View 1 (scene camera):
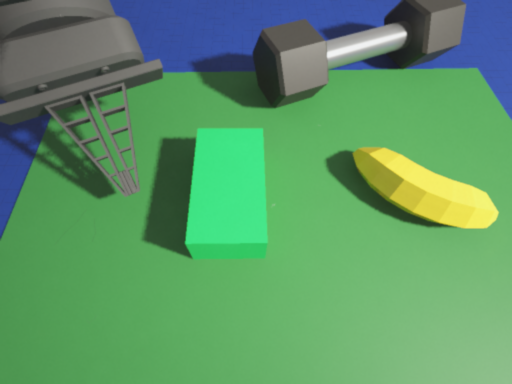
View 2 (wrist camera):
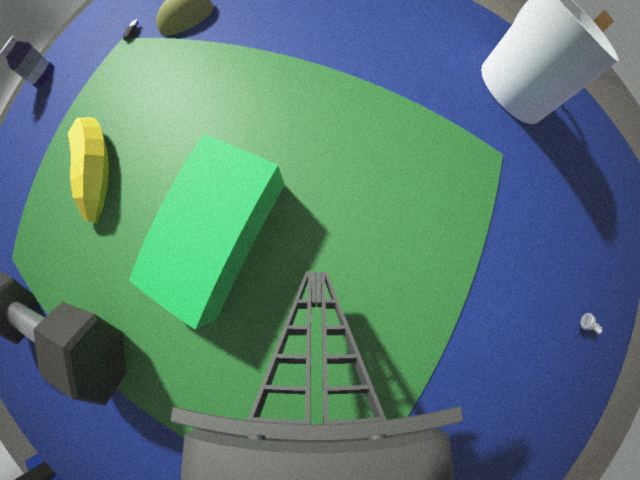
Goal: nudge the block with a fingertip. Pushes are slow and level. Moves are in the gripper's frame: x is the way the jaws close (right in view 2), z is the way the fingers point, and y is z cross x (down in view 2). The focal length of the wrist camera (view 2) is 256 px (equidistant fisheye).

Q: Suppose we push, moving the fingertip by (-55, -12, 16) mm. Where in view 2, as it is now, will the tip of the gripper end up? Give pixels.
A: (207, 232)

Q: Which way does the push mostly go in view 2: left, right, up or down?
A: left

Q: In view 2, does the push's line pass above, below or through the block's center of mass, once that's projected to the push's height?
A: Through it

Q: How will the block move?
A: It slides along with almost no turn.

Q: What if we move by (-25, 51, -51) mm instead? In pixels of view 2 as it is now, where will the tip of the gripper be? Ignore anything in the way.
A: (271, 399)
